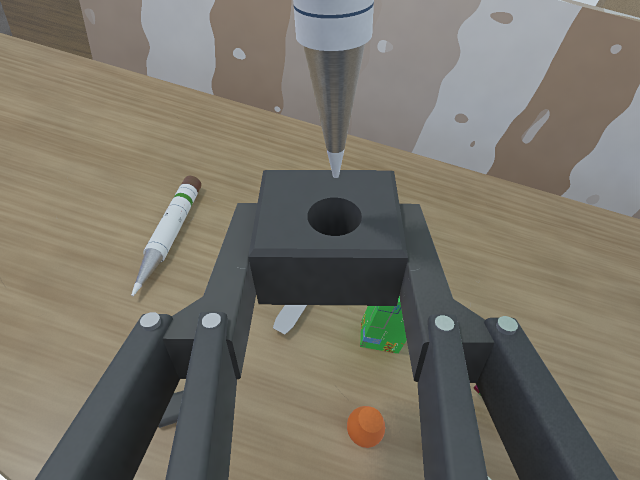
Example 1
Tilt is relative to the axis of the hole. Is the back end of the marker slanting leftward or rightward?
It slants leftward.

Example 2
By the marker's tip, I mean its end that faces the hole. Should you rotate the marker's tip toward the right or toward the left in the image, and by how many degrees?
Toward the left, 2°

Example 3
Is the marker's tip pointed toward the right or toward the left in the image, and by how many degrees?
Toward the right, 2°
